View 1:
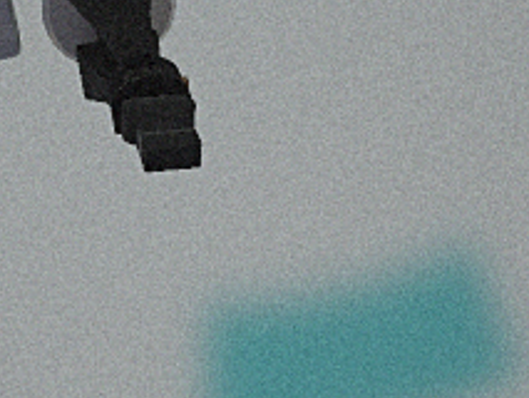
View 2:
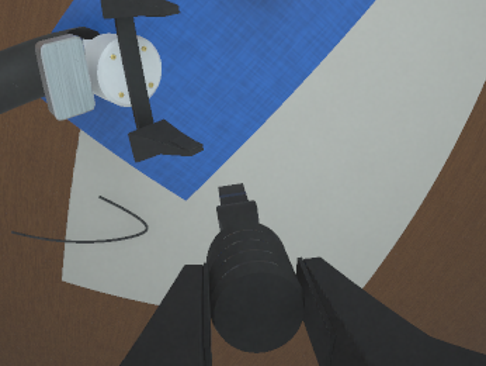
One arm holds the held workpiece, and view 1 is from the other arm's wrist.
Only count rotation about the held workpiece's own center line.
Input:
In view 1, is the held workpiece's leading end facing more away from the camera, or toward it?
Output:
Toward

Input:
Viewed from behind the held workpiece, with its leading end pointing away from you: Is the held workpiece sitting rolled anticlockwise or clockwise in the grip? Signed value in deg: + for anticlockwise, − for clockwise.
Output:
7.3

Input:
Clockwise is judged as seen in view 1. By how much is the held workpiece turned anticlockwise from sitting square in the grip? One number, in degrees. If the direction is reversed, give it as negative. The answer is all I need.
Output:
-7.3
